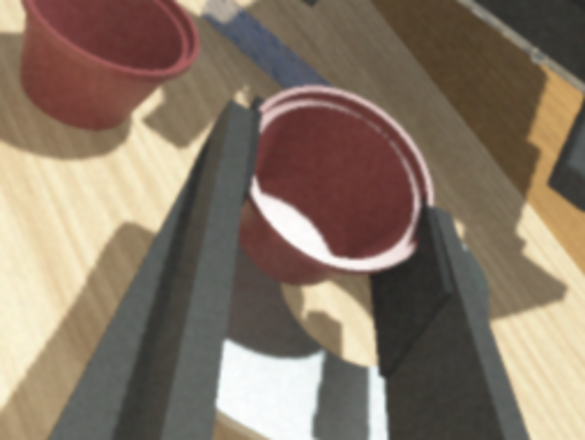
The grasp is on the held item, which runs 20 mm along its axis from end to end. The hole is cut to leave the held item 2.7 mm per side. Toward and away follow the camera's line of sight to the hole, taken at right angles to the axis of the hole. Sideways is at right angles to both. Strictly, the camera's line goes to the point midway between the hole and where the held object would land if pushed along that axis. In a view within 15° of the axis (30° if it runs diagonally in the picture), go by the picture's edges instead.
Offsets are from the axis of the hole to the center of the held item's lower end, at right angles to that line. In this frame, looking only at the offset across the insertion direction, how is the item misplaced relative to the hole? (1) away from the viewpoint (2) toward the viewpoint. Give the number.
1
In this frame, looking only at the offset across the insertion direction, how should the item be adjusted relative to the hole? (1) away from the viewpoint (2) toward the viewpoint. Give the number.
2
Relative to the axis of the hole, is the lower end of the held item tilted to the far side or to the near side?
far side
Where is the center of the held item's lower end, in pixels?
(293, 229)
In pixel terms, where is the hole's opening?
(348, 299)
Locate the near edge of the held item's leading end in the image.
(258, 268)
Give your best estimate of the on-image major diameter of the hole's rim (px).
157 px
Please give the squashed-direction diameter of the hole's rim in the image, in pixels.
97 px
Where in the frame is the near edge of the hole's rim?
(318, 342)
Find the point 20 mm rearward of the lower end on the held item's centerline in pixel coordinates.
(340, 174)
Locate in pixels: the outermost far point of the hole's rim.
(374, 261)
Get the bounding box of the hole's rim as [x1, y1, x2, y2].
[280, 238, 414, 366]
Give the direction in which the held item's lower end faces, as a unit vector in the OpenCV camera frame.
[-0.41, 0.53, 0.75]
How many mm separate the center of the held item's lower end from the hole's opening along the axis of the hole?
3.3 mm
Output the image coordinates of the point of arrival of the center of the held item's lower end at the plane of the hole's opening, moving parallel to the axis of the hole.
(284, 240)
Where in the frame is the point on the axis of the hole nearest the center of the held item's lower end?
(358, 288)
